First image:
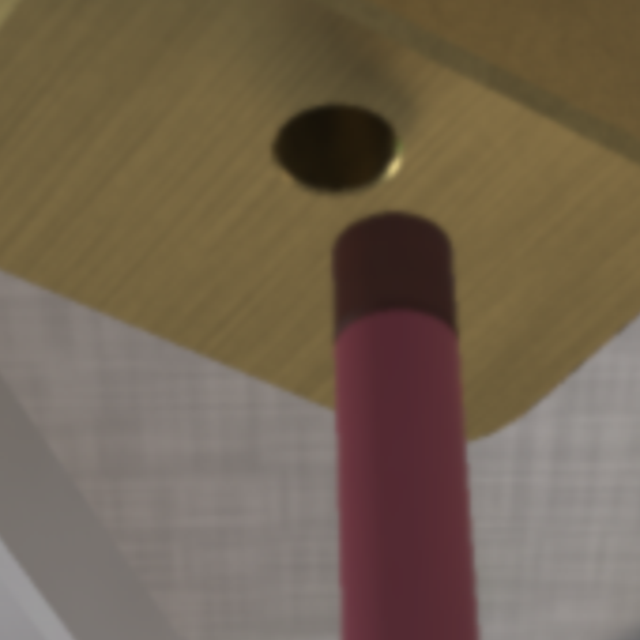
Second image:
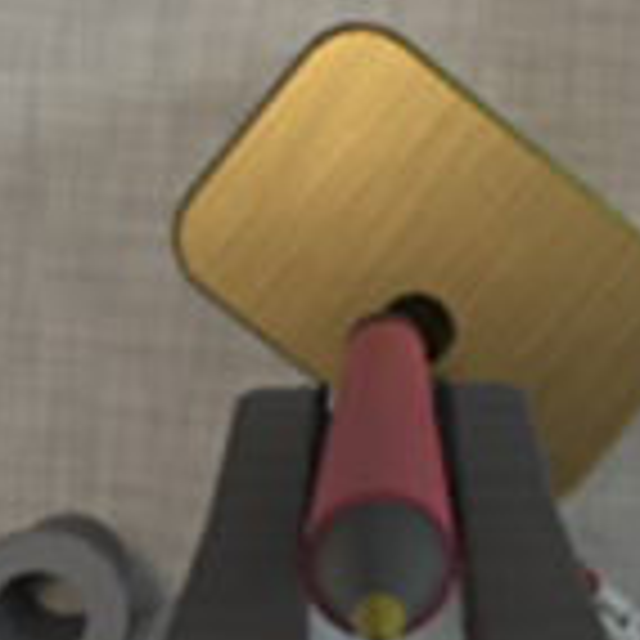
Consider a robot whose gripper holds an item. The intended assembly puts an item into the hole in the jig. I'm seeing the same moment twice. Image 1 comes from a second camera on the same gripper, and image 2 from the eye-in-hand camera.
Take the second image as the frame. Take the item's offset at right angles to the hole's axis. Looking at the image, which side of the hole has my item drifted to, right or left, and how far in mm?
Left, 3.5 mm
